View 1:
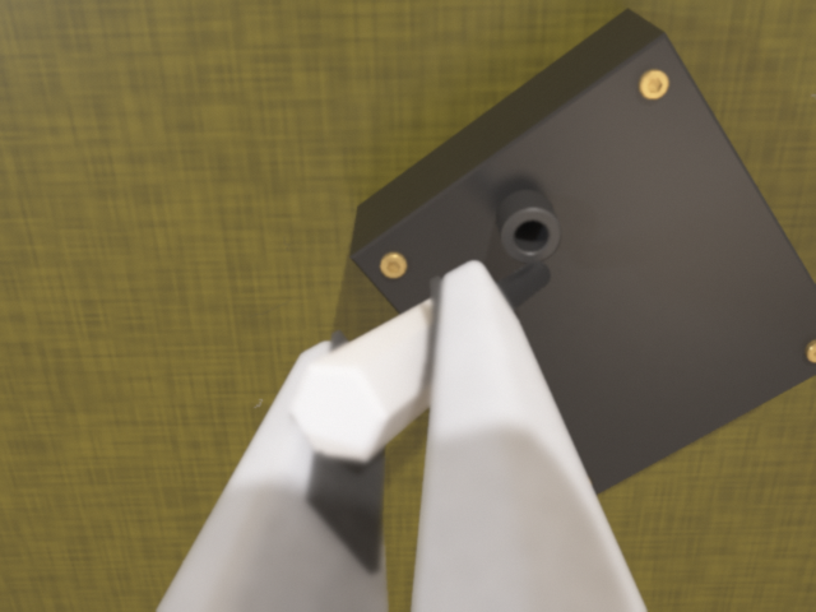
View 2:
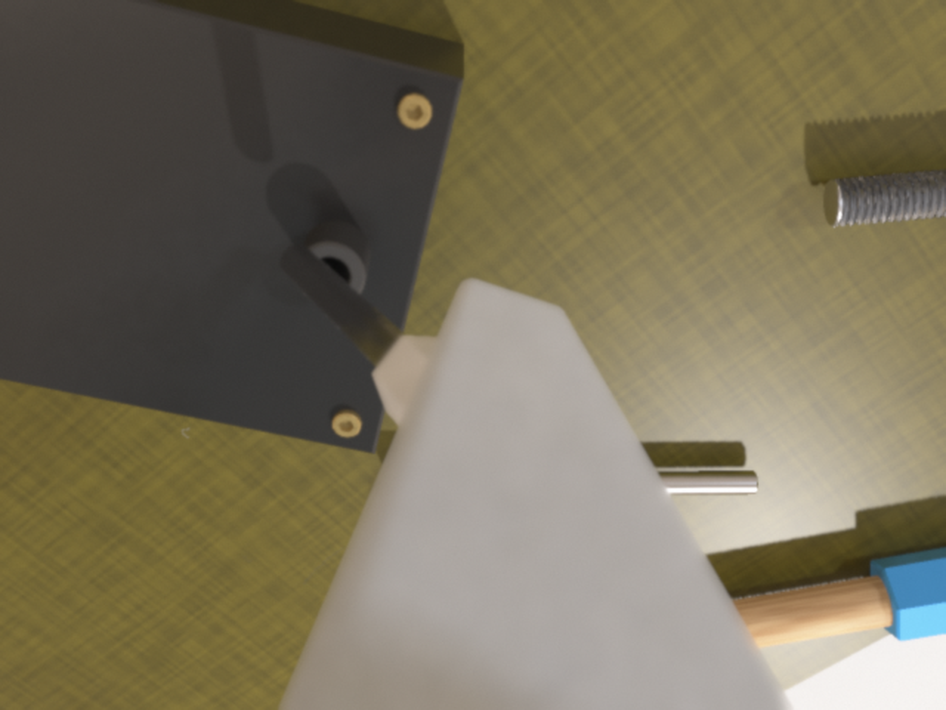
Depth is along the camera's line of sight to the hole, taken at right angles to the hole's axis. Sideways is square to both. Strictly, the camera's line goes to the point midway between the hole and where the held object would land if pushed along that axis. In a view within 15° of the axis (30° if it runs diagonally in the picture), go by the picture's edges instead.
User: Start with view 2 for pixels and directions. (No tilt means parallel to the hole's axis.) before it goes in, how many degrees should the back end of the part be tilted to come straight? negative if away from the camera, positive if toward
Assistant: -14°
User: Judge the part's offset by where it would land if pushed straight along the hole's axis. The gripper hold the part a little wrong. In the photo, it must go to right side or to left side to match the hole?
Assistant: Right side
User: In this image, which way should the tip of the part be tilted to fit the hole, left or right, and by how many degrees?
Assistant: Right, 23 degrees
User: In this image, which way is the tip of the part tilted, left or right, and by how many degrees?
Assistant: Left, 23 degrees
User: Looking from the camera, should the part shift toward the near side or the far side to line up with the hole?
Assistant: Far side
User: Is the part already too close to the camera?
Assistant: Yes
